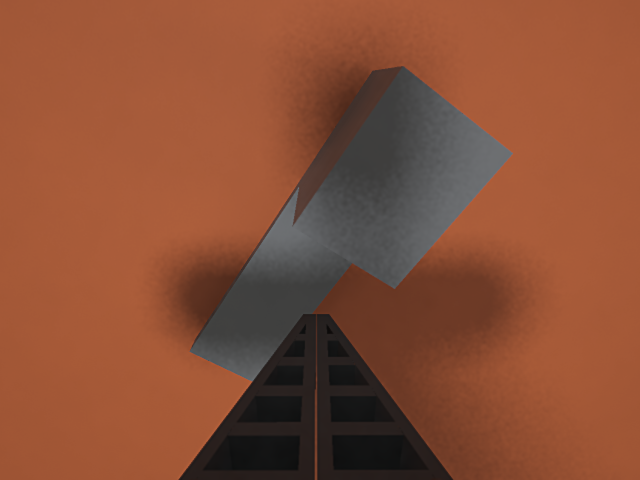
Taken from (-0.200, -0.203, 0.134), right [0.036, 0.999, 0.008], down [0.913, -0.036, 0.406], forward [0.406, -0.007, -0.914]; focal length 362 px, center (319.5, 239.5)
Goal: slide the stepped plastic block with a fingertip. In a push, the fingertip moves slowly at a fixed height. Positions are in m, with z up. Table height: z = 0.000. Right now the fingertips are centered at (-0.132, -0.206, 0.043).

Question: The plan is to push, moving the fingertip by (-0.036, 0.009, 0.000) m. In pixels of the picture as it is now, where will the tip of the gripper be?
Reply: (344, 208)

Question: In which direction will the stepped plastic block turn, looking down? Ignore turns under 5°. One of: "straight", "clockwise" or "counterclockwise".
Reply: straight

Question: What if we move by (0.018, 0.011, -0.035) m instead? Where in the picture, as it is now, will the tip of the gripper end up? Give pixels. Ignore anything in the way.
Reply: (345, 304)
